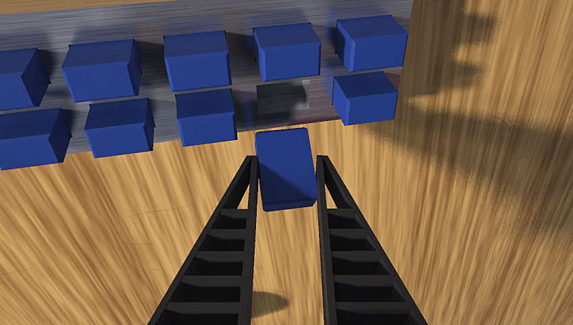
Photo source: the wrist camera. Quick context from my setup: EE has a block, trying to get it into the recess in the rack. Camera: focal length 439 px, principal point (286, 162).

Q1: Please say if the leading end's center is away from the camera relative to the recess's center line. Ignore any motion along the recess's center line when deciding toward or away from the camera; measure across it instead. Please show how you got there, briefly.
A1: Leading end at (280, 134), recess at (283, 97)
Gap along the axis ≈ 7.4 mm
Pushed straight in, it lands at (275, 122)
Its miss has a component of 20.9 px away from the camera
Scale that way ≈ 2.54 px/mm
Offset = 20.9 / 2.54 = 8.2 mm
=> yes
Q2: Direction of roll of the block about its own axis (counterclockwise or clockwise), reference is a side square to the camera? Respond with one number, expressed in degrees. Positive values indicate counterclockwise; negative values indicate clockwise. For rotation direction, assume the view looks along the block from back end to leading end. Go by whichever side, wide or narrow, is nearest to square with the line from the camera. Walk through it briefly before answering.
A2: Across its leading end, its midline runs from (257, 136) to (302, 132)
Square to the camera, that would run from (257, 138) to (302, 131)
So it's rolled about 7° clockwise
=> -7
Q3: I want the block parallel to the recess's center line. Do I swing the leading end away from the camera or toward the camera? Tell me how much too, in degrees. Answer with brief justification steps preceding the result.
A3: If it were straight, the block would be seen about 37° from end-on
It's seen about 68° from end-on
Its back end leans 68 - 37 = 31° away from the camera, so its leading end points toward the camera
=> away, 31 deg
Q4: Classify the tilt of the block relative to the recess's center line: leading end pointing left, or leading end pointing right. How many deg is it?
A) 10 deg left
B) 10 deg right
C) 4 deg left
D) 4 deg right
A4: B
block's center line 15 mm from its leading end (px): (286, 178)
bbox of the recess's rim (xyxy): [256, 79, 309, 114]
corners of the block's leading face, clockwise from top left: (257, 131), (304, 127), (301, 137), (257, 141)
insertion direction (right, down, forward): [-0.20, -0.62, 0.76]
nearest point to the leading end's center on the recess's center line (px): (288, 109)
